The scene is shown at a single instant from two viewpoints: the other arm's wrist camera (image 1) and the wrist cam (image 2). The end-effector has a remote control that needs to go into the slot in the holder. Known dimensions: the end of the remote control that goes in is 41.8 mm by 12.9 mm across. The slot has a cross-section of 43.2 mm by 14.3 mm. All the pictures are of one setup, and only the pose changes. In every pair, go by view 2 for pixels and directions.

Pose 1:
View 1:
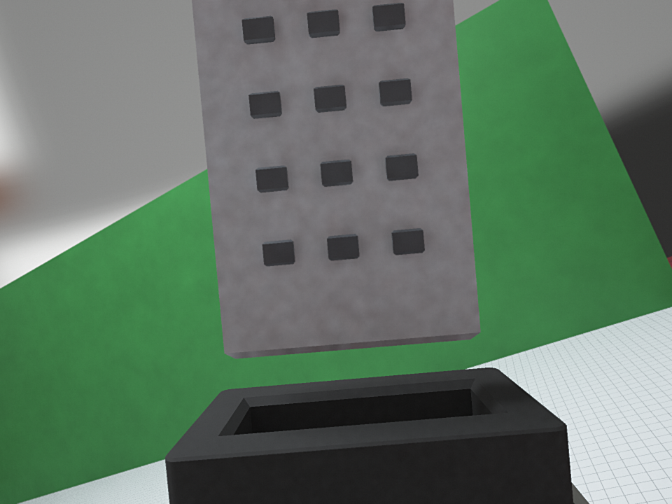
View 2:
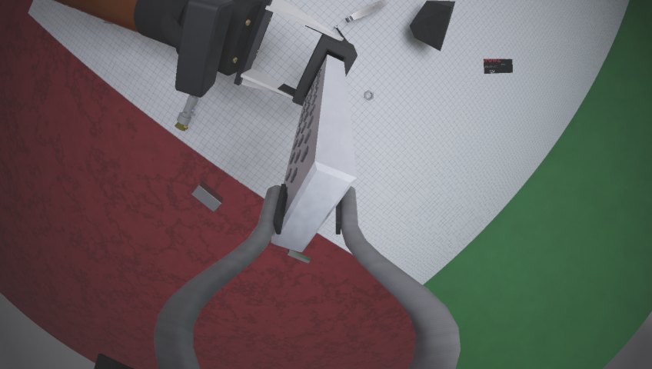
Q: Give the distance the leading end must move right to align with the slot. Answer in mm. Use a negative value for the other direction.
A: -0.2
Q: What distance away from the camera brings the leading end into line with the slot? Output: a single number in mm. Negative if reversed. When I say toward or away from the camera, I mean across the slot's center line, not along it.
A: 0.5

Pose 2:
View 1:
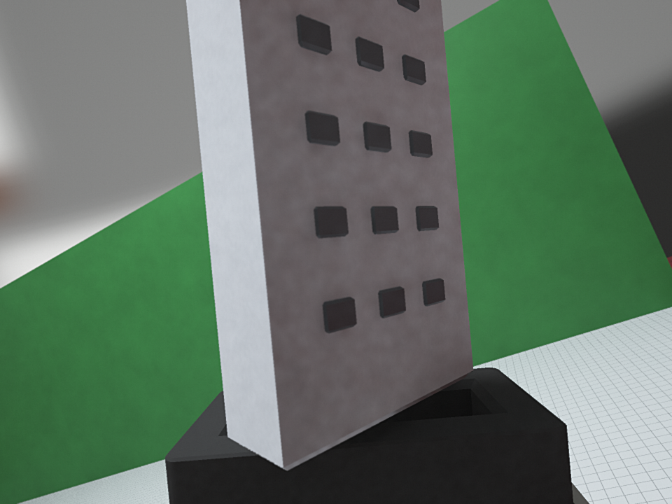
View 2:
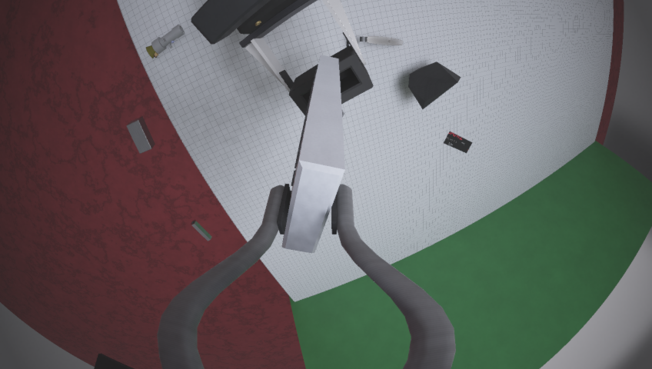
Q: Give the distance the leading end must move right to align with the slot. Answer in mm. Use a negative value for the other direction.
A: 6.2
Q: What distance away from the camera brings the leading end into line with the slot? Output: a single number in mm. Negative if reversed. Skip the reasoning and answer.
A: 6.2

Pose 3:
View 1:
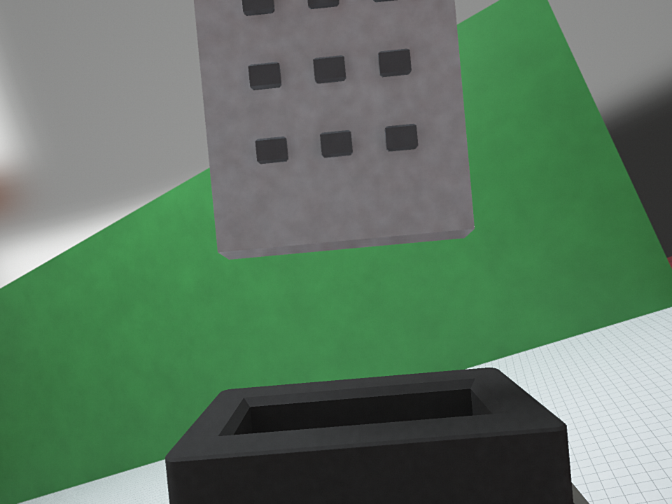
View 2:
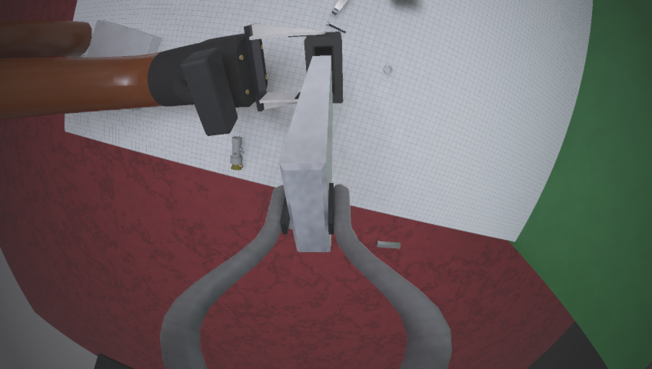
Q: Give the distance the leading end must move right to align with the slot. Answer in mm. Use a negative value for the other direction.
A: 0.0
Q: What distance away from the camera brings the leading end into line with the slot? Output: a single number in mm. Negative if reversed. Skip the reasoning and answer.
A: 0.0

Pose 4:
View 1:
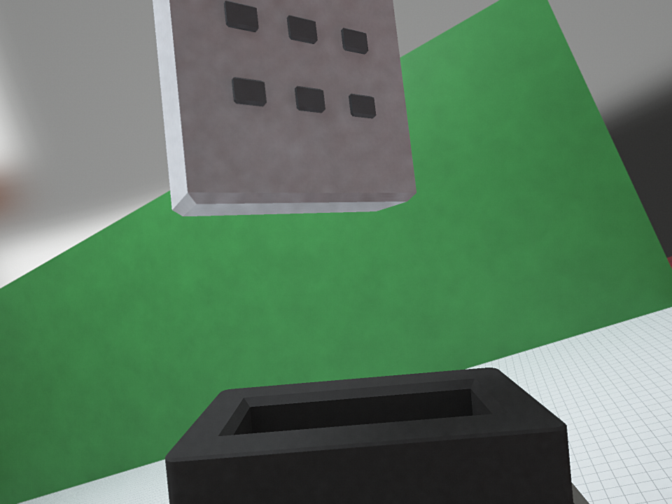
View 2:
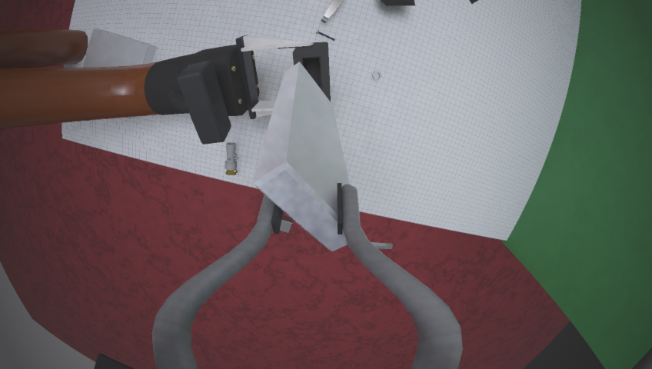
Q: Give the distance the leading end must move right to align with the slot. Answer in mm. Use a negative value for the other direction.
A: 1.7
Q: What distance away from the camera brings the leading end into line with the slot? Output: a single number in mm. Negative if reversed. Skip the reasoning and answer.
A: 6.7
